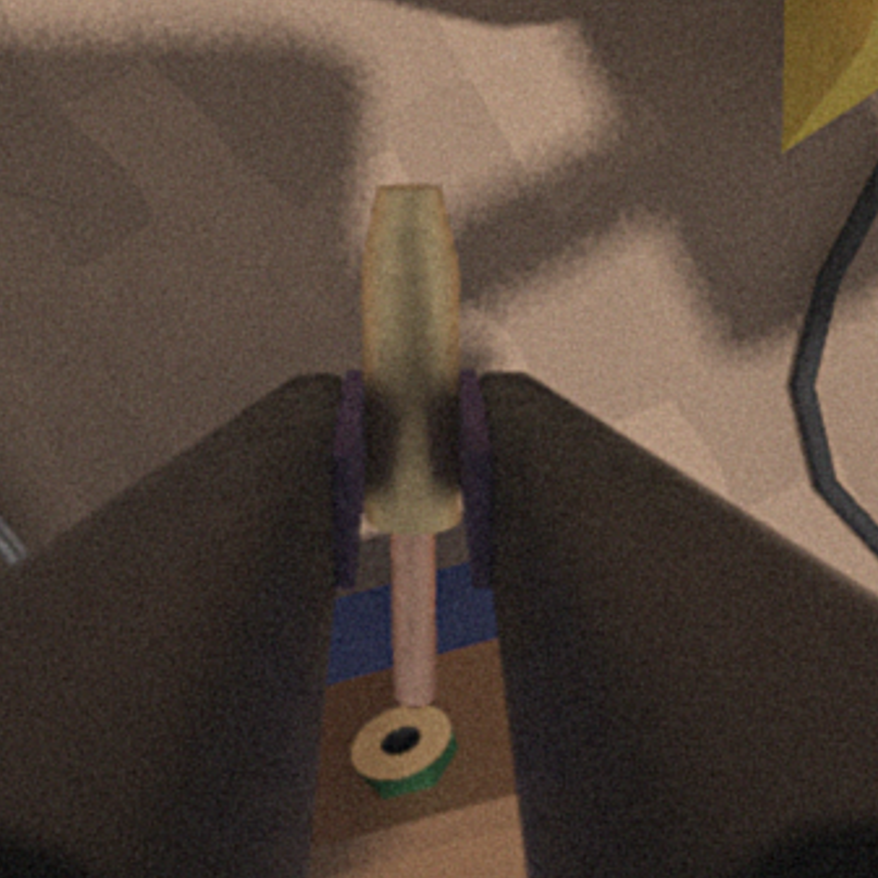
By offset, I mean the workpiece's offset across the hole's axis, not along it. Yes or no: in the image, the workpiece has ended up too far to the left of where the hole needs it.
No

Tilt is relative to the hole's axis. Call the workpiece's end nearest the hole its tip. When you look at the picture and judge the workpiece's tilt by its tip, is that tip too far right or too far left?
The tip is too far left.

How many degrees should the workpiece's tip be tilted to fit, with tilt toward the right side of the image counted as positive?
18.5°

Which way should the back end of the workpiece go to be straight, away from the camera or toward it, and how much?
Toward the camera, 6.9 degrees.

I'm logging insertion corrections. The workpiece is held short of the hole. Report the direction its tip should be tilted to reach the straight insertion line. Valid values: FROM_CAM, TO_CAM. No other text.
FROM_CAM

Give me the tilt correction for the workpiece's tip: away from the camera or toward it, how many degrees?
Away from the camera, 6.9°

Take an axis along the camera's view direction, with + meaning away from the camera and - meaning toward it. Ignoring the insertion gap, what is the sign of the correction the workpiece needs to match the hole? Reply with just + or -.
+

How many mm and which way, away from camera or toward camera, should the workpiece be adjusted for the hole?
5.7 mm away from the camera.
